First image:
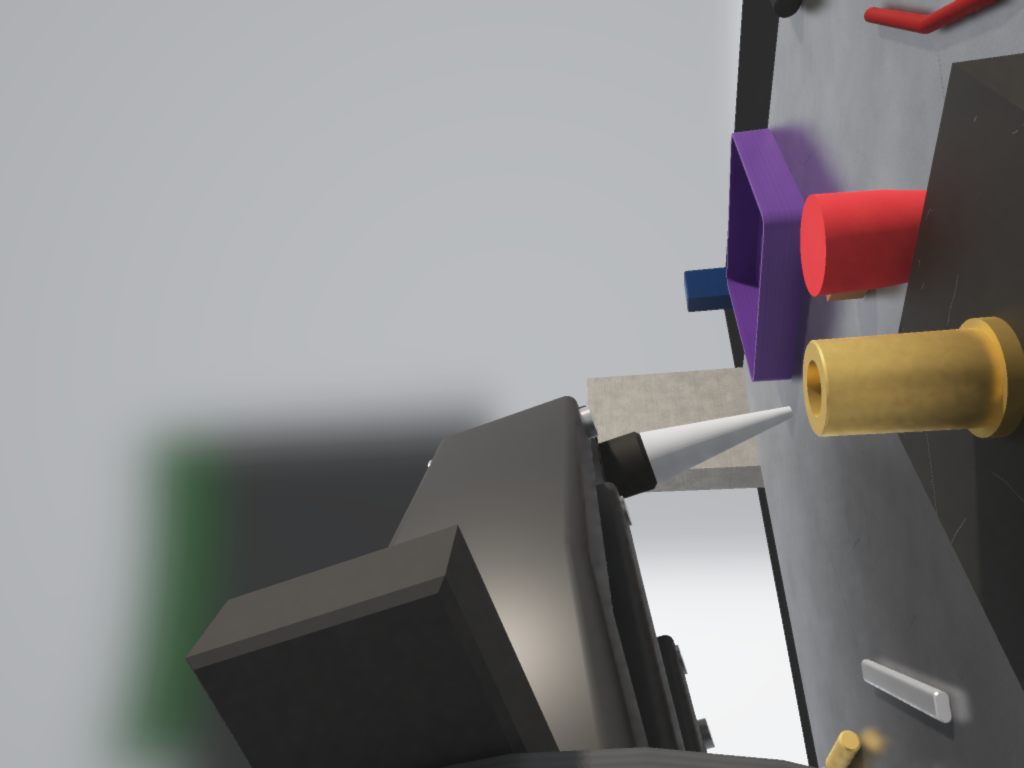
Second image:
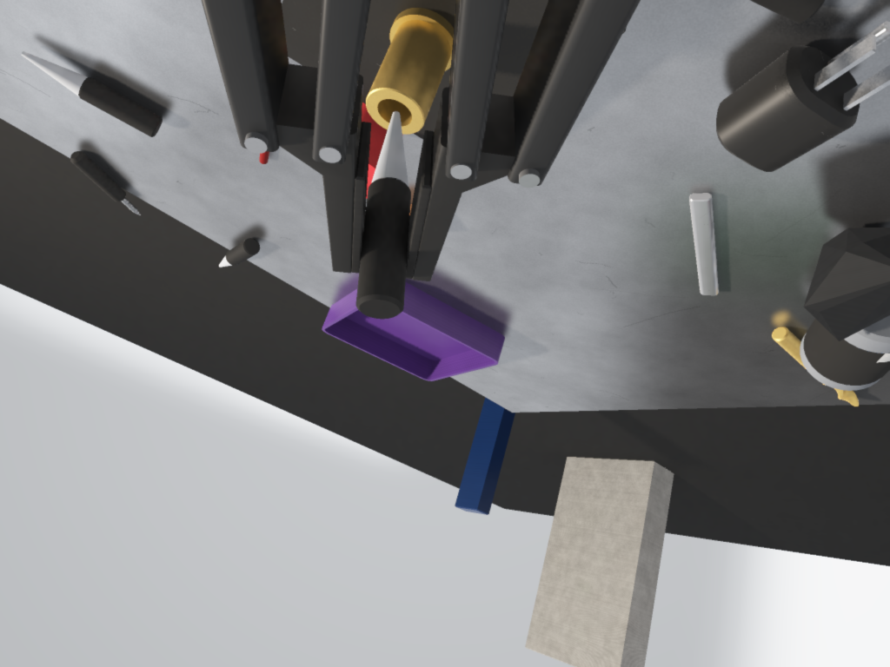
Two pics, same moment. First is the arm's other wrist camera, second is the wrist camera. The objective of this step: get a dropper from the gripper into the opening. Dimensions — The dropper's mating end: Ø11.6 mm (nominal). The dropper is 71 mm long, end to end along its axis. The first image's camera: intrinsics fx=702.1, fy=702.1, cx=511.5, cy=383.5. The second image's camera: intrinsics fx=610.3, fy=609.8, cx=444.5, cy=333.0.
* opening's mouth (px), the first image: (814, 388)
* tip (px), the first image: (791, 411)
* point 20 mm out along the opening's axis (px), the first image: (717, 394)
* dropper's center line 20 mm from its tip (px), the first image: (697, 442)
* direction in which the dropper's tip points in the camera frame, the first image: [0.93, -0.33, -0.15]
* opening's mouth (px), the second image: (394, 112)
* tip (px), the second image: (396, 114)
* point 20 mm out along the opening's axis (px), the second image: (375, 159)
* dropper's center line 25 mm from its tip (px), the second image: (391, 175)
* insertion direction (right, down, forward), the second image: [0.29, -0.89, 0.37]
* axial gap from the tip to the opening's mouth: 6.3 mm
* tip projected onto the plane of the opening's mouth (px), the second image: (402, 99)
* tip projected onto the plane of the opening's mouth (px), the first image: (823, 409)
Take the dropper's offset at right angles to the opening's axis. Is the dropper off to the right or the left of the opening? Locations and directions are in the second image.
It's off to the right.
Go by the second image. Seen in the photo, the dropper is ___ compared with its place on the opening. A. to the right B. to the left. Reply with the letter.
A
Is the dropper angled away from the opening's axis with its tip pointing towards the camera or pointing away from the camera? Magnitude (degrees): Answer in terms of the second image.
9° away
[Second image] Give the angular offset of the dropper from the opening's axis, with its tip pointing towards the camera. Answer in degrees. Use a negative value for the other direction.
-9
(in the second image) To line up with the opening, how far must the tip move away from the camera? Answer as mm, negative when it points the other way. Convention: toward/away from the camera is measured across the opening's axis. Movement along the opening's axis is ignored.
7.7
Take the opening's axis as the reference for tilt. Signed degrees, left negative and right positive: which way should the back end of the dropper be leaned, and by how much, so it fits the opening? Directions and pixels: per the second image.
-13°
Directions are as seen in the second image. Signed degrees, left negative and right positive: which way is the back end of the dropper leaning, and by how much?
+13°
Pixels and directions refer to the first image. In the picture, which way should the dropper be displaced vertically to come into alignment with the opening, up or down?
Up
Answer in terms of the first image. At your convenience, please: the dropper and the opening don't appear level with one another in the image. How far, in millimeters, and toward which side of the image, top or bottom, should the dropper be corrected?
Toward the top, 4.6 mm
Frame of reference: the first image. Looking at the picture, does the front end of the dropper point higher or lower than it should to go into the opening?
higher
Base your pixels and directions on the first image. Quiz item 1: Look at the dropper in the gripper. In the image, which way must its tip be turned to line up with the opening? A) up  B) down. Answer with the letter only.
B
